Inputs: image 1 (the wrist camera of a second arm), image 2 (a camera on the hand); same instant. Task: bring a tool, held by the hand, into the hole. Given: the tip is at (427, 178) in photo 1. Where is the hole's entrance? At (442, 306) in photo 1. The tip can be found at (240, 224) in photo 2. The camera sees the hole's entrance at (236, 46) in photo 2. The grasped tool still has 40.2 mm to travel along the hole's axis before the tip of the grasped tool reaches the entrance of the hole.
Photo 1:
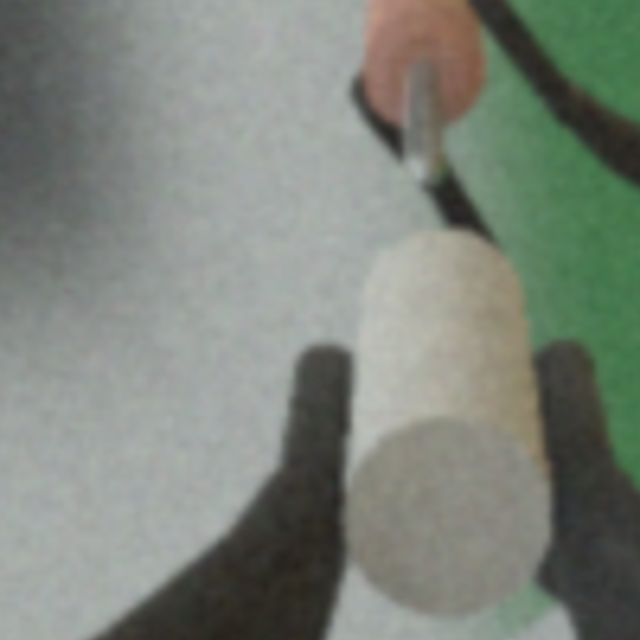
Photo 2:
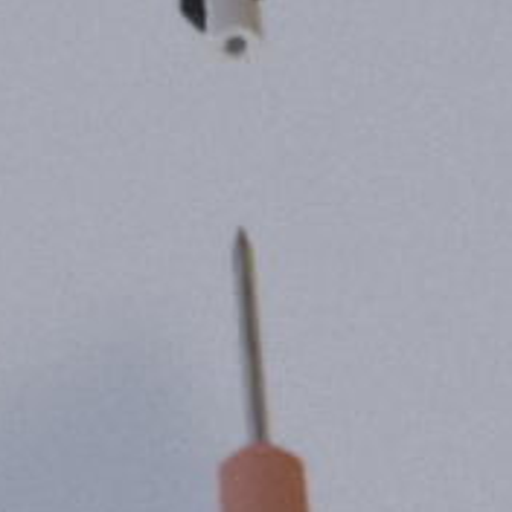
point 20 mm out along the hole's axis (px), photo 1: (440, 219)
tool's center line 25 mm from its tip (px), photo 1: (425, 107)
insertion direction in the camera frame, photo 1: [-0.02, 0.09, -1.00]
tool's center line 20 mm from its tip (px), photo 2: (249, 336)
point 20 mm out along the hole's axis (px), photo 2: (244, 131)
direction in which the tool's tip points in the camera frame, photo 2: [-0.06, -0.82, 0.56]
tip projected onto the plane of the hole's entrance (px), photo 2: (224, 42)
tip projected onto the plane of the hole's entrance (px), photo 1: (427, 342)
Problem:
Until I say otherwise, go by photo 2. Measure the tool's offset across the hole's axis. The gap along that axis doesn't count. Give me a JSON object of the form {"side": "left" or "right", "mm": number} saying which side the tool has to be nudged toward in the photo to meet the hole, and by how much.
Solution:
{"side": "right", "mm": 2.0}
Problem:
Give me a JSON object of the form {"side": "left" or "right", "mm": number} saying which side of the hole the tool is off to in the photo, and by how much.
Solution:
{"side": "left", "mm": 2.0}
